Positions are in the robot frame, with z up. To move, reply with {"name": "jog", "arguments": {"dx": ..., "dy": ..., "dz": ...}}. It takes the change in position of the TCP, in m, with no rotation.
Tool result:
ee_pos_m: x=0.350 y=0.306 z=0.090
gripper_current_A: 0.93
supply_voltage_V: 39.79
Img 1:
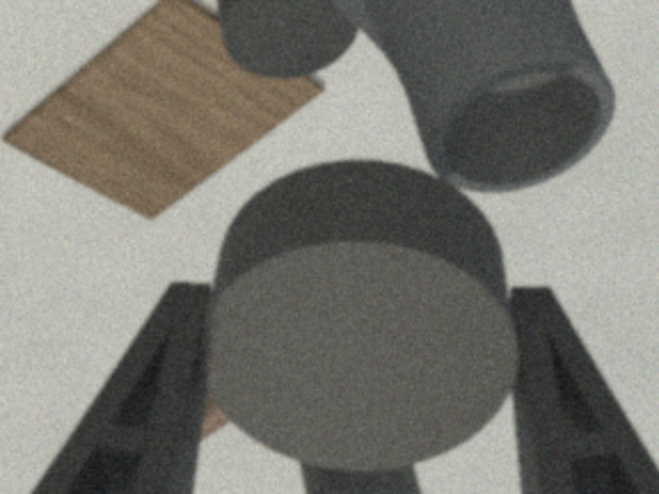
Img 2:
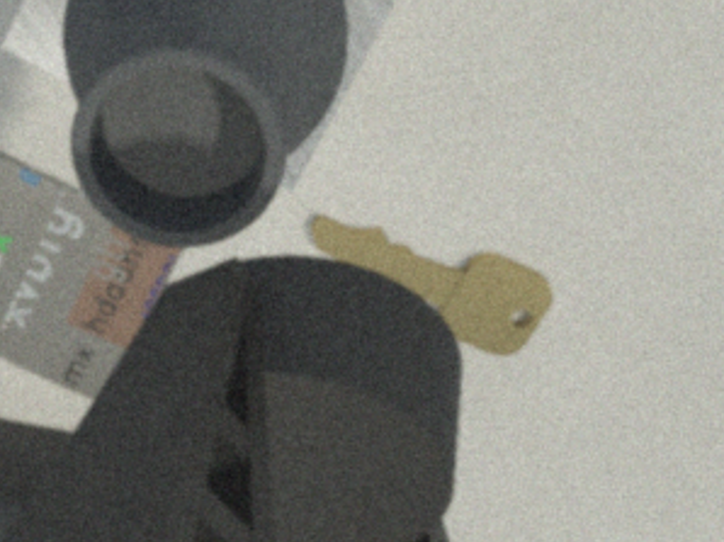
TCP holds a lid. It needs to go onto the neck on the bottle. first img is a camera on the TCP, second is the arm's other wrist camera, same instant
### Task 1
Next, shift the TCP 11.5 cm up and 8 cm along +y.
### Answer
{"name": "jog", "arguments": {"dx": 0.000, "dy": 0.080, "dz": 0.115}}

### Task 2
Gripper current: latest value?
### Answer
0.93 A
